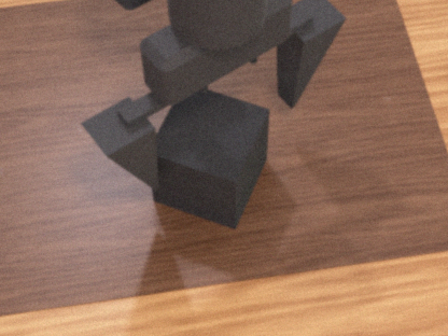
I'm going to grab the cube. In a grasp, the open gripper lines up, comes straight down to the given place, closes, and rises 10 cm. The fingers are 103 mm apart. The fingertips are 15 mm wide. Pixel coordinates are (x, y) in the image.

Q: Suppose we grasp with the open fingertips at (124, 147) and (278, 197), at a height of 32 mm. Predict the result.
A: It's held firmly, and lifts cleanly.
